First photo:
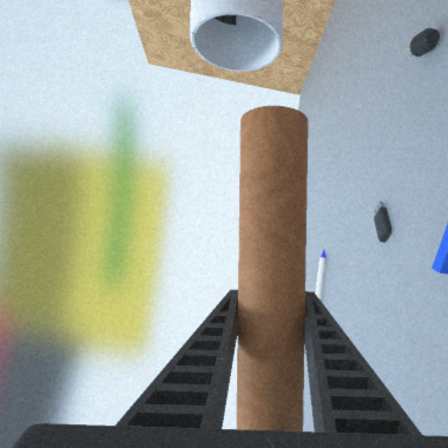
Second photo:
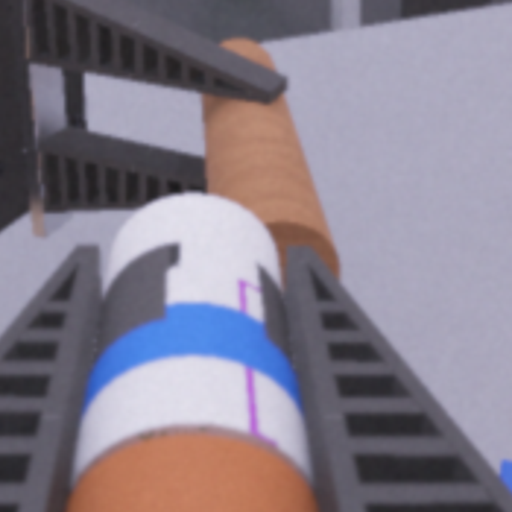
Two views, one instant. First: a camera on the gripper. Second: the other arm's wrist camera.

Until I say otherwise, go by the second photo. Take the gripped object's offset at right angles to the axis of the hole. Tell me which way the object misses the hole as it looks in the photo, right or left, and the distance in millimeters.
Right, 15.7 millimeters

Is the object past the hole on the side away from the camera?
Yes

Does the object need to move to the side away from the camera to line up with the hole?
No
